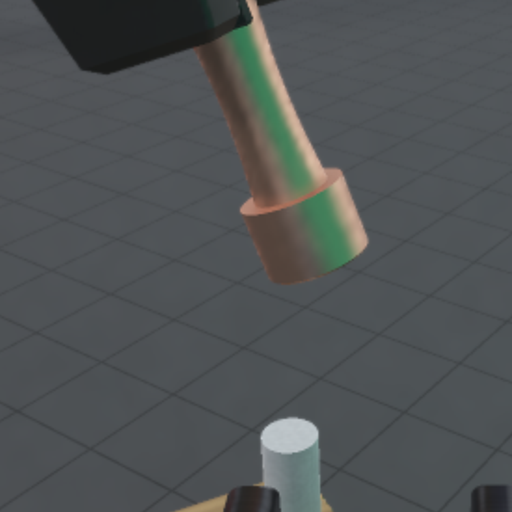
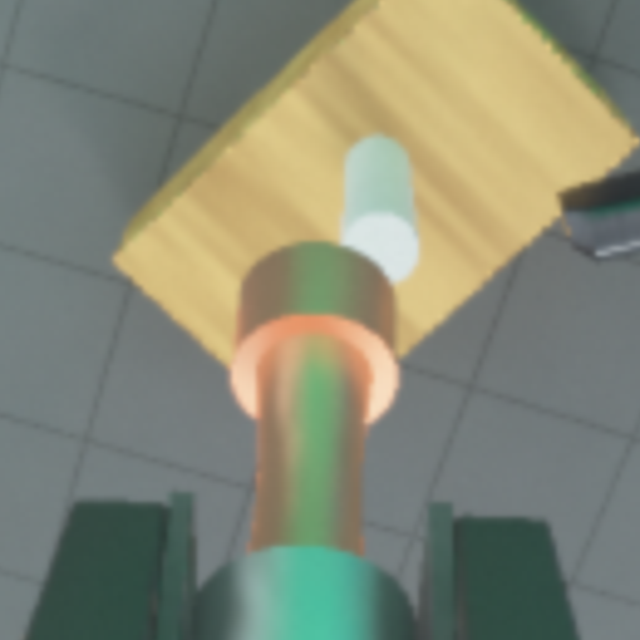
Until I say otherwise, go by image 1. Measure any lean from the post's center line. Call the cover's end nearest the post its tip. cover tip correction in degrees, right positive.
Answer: -19
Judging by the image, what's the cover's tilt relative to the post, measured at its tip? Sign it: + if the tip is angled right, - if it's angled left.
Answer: 19°
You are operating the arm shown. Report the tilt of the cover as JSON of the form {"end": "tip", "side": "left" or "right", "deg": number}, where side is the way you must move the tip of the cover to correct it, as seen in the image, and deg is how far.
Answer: {"end": "tip", "side": "left", "deg": 19}
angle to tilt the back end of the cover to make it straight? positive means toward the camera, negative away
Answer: +9°
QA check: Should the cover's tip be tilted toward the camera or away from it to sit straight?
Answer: The tip should be tilted 9° away from the camera.
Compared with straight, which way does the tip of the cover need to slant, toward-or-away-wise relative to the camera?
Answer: Away from the camera
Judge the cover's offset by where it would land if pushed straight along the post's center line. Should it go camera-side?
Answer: Yes.
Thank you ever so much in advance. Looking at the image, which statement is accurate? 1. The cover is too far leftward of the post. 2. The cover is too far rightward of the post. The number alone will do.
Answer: 2
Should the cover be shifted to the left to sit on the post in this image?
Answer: Yes
